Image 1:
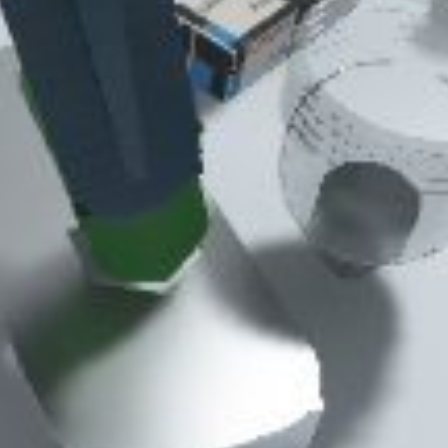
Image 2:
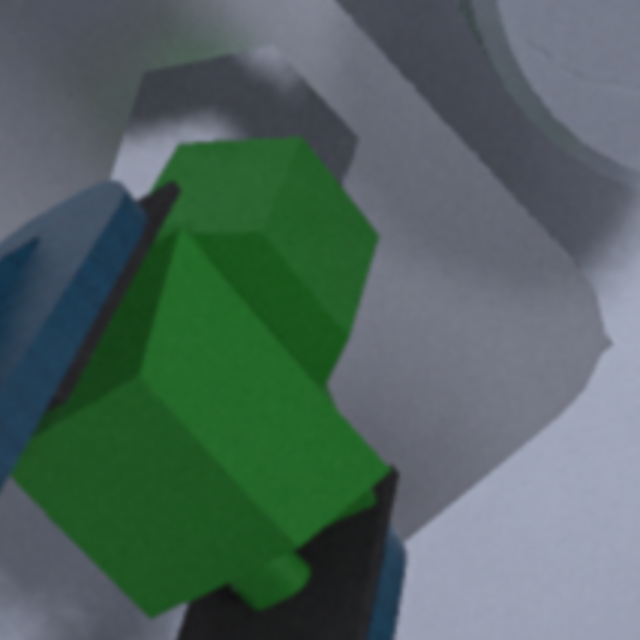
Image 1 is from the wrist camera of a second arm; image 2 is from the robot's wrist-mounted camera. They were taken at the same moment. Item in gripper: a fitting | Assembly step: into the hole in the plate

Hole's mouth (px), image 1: (135, 240)
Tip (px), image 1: (150, 249)
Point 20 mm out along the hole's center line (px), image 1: (143, 173)
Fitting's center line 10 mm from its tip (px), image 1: (140, 218)
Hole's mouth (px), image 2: (233, 165)
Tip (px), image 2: (271, 206)
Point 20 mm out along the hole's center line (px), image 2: (238, 234)
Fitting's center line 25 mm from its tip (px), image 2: (220, 324)
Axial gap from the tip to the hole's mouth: 3.1 mm
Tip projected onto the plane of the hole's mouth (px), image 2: (270, 196)
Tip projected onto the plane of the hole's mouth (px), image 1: (148, 259)
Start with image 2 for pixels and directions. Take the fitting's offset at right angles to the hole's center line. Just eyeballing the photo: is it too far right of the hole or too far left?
It's too far right.
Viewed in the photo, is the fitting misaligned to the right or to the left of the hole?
Right
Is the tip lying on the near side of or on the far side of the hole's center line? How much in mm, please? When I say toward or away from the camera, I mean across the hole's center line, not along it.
4.1 mm to the far side
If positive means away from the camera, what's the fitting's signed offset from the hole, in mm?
+4.1 mm
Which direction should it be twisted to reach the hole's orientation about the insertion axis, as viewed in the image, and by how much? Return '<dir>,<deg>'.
counterclockwise,4
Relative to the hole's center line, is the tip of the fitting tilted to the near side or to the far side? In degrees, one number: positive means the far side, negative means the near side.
-5
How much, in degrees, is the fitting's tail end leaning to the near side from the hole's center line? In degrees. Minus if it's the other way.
-5
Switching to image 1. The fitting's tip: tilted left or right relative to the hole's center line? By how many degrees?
16° right
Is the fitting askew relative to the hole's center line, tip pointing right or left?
Right
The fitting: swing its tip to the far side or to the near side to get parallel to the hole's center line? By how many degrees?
3° to the near side
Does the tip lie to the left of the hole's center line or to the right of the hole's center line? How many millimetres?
3.3 mm right
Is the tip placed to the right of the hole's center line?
Yes
